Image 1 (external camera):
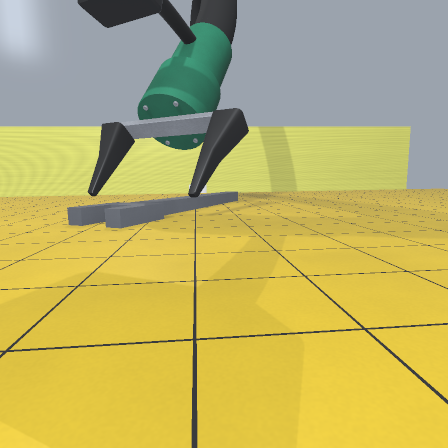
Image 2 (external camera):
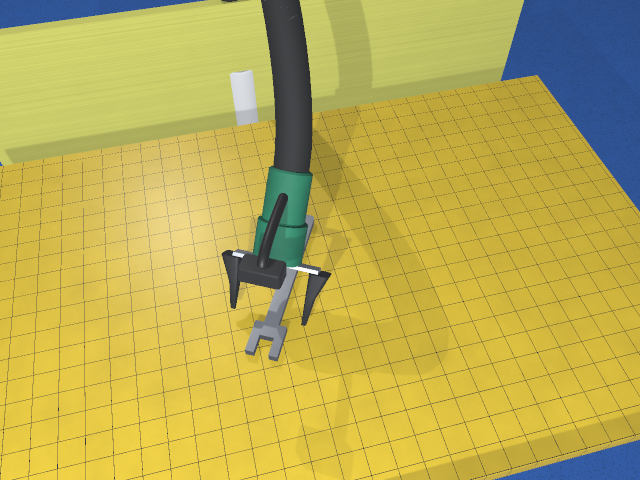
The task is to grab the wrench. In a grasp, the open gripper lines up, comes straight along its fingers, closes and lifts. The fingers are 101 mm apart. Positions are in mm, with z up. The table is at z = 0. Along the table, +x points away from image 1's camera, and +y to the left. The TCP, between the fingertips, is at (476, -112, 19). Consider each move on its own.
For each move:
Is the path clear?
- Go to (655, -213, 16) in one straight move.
Yes.
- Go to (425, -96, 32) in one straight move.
Yes.
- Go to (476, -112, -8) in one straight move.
No.
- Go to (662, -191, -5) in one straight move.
No.
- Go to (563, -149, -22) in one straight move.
No.
